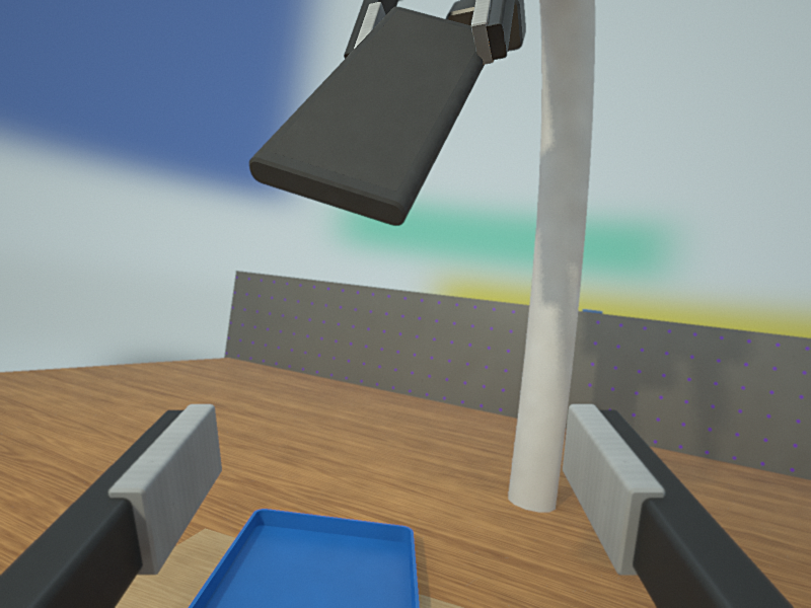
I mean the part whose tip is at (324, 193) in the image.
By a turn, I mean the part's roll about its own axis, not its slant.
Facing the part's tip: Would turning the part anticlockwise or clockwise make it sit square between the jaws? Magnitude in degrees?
Anticlockwise, 23 degrees
